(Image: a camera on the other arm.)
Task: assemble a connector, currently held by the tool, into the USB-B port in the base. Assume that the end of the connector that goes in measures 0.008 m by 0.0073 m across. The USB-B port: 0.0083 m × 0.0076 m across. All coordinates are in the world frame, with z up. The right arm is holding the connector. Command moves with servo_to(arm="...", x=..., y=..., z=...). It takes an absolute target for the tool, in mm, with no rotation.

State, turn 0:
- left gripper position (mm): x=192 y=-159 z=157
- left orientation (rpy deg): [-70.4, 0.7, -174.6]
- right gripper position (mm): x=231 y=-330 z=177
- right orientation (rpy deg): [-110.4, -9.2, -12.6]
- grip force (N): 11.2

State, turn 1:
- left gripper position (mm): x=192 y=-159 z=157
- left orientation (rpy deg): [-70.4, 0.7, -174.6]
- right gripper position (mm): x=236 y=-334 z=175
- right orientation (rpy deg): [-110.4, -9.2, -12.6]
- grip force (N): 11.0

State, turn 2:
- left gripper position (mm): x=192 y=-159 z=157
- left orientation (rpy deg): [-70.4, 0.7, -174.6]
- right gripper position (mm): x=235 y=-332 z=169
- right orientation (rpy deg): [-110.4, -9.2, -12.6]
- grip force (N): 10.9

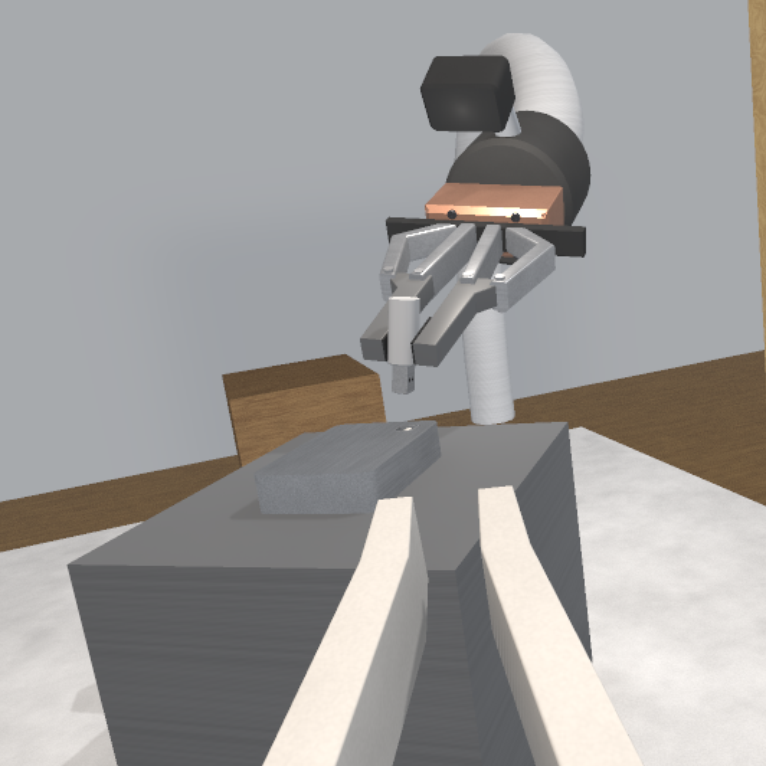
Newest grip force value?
10.9 N
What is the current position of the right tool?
x=235 y=-332 z=169
